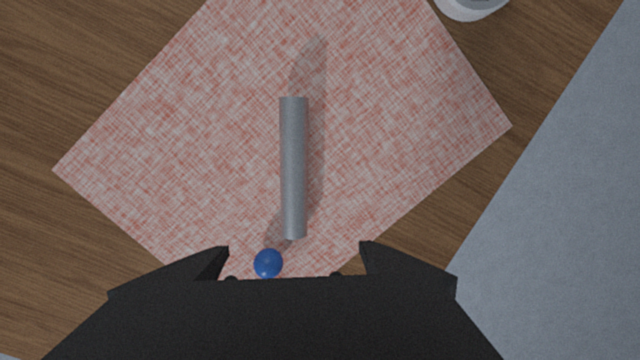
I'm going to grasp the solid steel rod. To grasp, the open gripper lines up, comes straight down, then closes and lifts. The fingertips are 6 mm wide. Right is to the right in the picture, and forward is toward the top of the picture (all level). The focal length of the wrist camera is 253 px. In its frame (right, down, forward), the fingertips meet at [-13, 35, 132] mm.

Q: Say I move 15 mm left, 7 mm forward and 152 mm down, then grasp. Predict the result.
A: It slips out of the fingers as they lift.

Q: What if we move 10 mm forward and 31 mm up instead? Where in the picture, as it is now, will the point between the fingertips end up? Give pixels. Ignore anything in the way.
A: [289, 262]

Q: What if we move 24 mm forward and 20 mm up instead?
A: [290, 219]

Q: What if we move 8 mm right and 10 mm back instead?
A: [309, 264]

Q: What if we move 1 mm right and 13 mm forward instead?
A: [295, 223]
